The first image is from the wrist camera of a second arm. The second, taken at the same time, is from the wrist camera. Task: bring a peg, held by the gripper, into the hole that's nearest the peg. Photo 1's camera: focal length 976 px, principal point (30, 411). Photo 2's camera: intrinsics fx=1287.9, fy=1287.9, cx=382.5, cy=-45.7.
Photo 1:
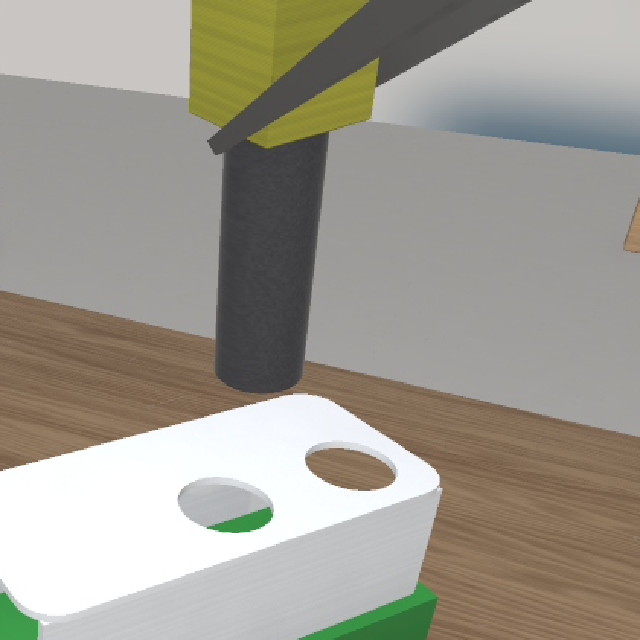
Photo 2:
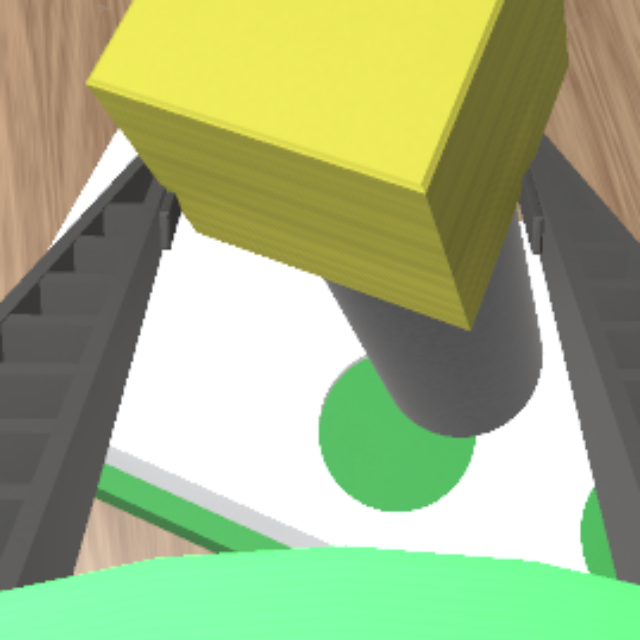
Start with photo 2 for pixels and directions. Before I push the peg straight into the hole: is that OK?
No. Swing the peg's back end 8 degrees to the right, pivoting on its tip. Shift the peg 11 mm to the left. Then push it straight in.
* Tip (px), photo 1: (258, 368)
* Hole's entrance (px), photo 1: (225, 503)
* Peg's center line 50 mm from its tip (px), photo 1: (269, 218)
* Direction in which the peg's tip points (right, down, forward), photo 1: [0.07, 0.81, 0.59]
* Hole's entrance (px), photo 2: (397, 427)
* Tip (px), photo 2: (461, 352)
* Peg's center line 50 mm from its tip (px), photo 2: (420, 241)
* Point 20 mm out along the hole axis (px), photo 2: (395, 399)
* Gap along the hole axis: 44 mm
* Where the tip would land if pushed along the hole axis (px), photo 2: (454, 421)
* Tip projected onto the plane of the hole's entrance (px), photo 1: (240, 487)
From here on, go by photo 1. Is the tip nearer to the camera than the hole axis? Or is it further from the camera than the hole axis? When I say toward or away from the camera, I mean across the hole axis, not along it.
Further
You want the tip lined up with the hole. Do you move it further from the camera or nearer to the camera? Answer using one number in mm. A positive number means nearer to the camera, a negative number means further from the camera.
10
